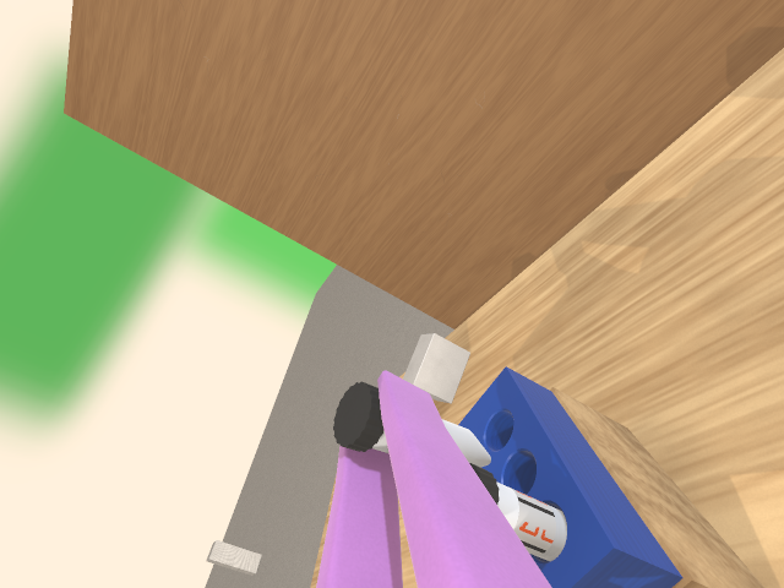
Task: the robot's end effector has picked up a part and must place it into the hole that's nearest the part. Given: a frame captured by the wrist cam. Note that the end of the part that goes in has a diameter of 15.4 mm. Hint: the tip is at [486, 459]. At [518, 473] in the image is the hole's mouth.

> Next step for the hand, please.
Swing the part's back end 4 degrees up in the image and 12 degrees farther from the camera, pivoting on its tip. Shift the part 0.8 mm closer to the camera. Then push it straight in.
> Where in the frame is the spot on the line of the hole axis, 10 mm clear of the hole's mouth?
[497, 463]
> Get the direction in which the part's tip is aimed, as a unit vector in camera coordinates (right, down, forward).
[0.77, 0.41, 0.49]
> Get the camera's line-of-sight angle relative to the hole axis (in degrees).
51
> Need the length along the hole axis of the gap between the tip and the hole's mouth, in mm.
14.0
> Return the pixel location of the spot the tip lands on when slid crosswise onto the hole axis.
[488, 459]
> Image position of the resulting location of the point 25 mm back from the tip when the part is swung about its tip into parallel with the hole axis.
[430, 433]
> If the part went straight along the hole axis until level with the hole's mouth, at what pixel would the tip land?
[516, 473]
